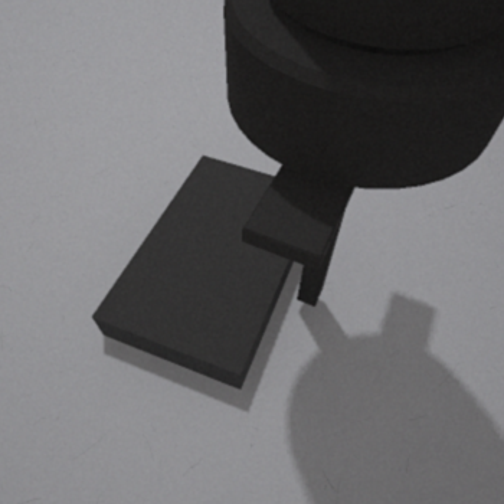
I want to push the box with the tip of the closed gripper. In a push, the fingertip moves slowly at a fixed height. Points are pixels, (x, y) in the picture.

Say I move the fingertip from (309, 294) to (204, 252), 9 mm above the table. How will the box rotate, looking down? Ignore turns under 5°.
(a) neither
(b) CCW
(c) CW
a
